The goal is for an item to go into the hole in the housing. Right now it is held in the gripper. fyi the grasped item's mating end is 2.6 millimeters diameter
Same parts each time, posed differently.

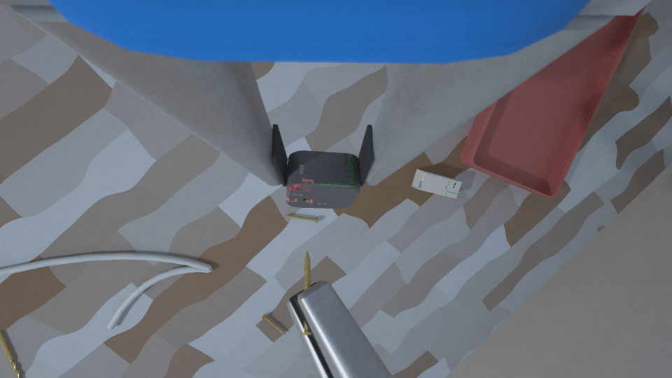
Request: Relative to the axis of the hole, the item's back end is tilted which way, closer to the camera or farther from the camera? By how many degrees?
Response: 0°
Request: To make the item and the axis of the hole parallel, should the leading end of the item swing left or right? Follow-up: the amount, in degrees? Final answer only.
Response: 0°
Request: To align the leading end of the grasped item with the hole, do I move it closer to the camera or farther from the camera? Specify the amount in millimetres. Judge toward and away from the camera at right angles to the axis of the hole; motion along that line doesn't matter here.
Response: 0.0 mm
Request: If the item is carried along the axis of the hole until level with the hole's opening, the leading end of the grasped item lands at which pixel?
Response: [306, 200]
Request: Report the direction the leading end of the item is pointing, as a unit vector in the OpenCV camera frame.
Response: [-0.04, -0.92, 0.40]
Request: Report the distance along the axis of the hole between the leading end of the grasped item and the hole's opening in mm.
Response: 22.7 mm

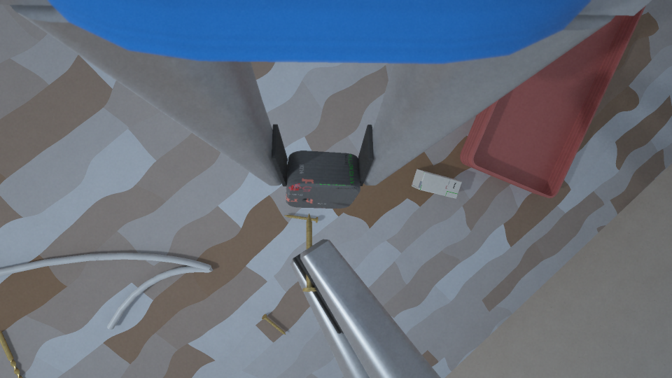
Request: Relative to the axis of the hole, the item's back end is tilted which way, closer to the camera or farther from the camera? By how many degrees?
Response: 0°
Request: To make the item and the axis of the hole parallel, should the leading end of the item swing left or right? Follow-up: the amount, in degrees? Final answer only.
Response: 0°
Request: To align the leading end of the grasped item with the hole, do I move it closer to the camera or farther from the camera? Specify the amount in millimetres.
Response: farther, 0.8 mm
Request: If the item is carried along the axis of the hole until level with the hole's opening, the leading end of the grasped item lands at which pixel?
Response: [309, 199]
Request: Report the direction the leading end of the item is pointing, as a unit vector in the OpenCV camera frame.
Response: [-0.04, -0.92, 0.40]
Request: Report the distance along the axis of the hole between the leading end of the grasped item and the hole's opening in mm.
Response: 6.7 mm

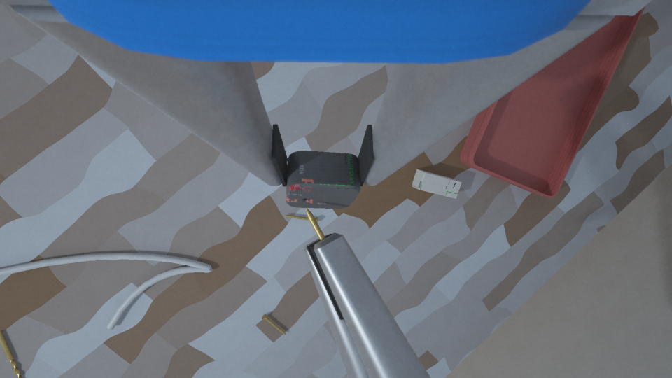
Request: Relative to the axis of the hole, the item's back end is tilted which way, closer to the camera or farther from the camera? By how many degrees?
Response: farther, 22°
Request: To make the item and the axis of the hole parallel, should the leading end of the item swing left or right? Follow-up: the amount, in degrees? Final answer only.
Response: right, 28°
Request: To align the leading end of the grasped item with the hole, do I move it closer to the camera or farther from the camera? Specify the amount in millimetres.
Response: farther, 0.9 mm
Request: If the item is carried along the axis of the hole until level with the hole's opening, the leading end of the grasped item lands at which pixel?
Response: [305, 199]
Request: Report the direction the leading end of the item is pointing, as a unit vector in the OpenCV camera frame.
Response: [-0.47, -0.88, -0.01]
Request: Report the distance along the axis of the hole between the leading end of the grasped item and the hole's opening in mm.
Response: 3.8 mm

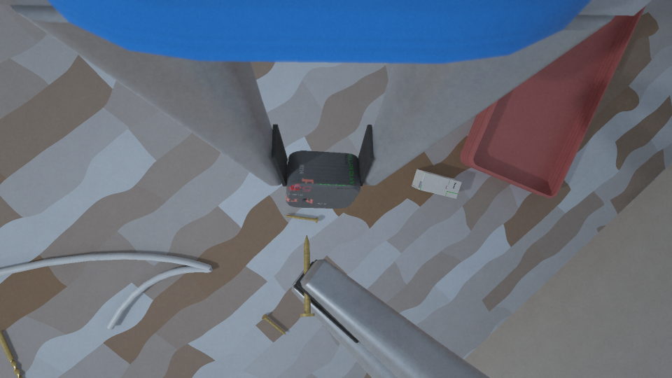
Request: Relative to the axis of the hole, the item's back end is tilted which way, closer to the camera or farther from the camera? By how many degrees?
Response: 0°
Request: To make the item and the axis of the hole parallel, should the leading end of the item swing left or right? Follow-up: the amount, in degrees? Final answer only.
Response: 0°
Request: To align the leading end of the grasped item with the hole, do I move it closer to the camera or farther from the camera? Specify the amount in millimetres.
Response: closer, 0.1 mm
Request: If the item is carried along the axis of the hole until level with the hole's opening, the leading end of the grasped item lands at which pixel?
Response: [306, 200]
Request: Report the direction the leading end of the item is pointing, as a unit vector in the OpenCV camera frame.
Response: [-0.04, -0.92, 0.40]
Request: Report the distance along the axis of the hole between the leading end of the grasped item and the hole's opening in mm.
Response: 16.1 mm

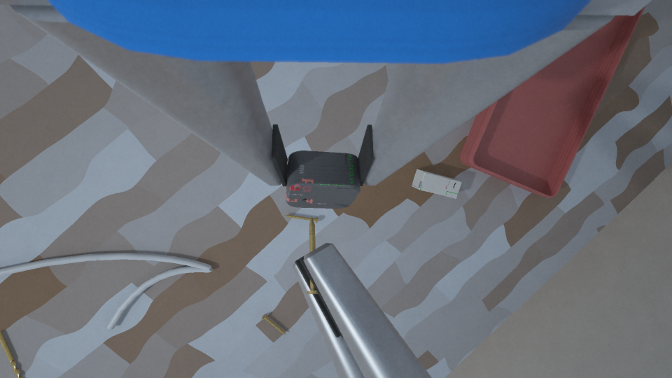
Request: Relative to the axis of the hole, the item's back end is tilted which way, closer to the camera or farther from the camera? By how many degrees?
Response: farther, 3°
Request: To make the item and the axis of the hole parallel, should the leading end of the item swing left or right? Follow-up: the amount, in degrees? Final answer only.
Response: right, 1°
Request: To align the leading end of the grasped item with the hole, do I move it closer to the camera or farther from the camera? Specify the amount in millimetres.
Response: closer, 0.8 mm
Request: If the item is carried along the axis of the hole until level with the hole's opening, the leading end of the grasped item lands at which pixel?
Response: [311, 200]
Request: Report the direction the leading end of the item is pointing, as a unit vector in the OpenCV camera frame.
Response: [-0.05, -0.93, 0.35]
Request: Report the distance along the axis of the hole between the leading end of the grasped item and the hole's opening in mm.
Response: 7.5 mm

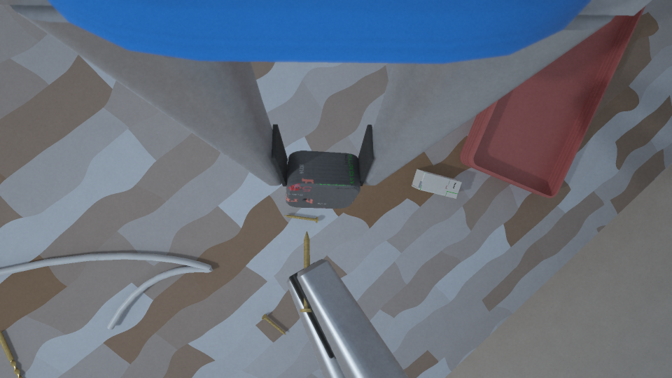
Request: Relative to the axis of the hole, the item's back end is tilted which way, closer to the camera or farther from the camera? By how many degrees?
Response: 0°
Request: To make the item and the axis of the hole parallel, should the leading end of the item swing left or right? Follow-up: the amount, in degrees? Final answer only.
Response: 0°
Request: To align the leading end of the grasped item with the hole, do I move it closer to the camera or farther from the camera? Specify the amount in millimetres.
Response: farther, 0.1 mm
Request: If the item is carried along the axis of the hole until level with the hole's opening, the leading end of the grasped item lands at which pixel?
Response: [306, 200]
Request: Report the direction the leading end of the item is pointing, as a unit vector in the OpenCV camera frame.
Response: [-0.04, -0.92, 0.40]
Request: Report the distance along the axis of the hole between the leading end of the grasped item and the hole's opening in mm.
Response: 14.4 mm

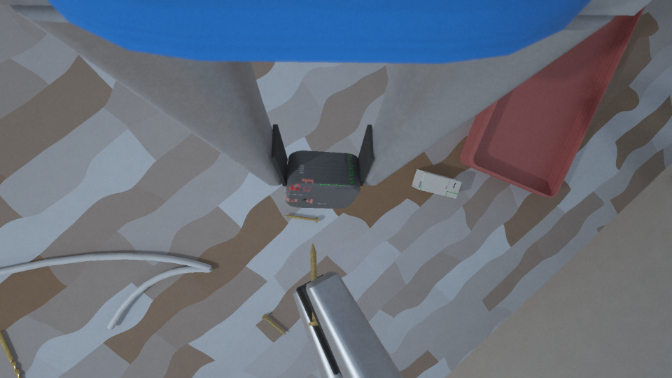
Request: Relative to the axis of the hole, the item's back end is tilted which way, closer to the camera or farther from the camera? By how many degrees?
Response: closer, 4°
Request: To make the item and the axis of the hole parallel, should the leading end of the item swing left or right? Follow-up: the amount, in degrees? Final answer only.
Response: right, 1°
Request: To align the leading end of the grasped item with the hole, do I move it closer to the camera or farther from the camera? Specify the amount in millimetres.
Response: closer, 0.8 mm
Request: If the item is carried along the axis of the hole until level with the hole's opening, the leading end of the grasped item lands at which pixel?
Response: [312, 200]
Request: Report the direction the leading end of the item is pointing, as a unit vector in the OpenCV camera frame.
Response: [-0.07, -0.89, 0.46]
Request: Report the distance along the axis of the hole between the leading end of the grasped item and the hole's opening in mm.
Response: 19.4 mm

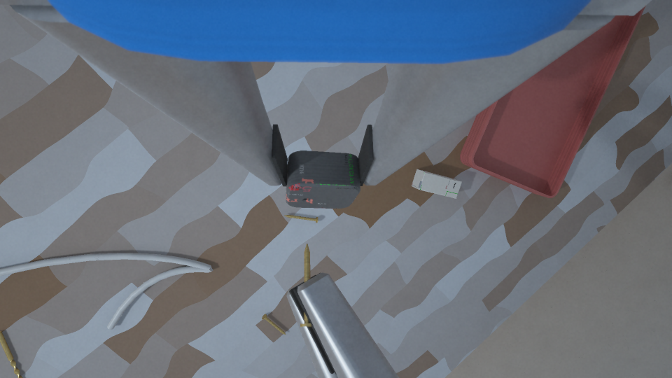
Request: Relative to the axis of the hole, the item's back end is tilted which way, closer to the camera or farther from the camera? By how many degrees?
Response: 0°
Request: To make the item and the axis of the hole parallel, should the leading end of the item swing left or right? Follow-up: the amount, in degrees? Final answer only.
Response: 0°
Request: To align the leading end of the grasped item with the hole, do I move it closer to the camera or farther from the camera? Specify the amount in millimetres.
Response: 0.0 mm
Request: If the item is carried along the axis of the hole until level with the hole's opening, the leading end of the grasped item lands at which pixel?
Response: [306, 200]
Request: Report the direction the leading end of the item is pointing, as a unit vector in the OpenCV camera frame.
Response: [-0.04, -0.92, 0.40]
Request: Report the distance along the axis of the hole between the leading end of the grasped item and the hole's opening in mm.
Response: 19.7 mm
